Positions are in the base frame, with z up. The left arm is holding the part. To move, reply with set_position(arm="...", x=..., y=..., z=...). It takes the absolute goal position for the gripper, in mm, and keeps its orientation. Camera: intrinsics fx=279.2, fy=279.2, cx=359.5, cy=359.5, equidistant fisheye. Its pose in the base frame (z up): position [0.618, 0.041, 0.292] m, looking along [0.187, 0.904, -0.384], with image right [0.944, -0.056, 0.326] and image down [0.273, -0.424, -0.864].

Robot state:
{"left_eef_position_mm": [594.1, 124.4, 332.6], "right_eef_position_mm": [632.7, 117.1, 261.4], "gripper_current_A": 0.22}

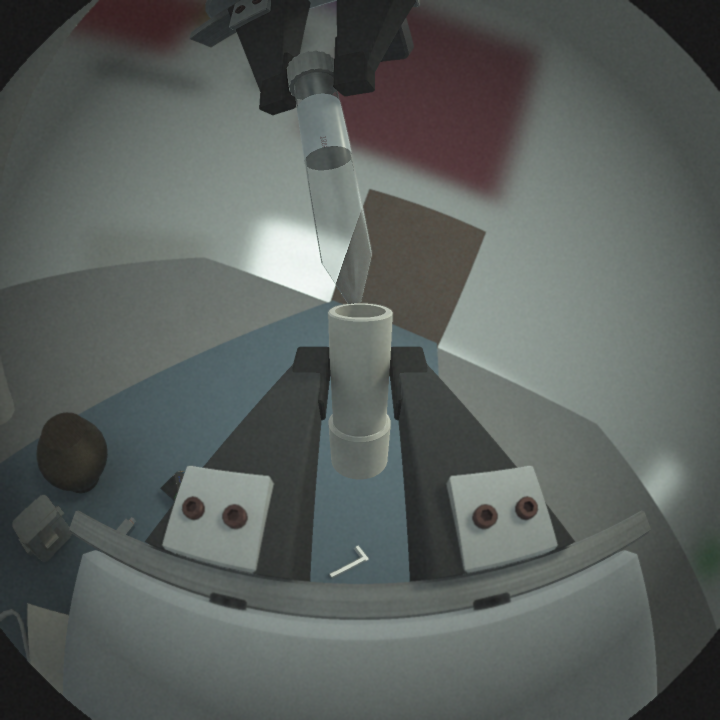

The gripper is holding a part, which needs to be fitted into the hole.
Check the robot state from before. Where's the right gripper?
[632.7, 117.1, 261.4]

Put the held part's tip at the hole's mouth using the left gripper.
set_position(arm="left", x=597.2, y=133.0, z=329.4)
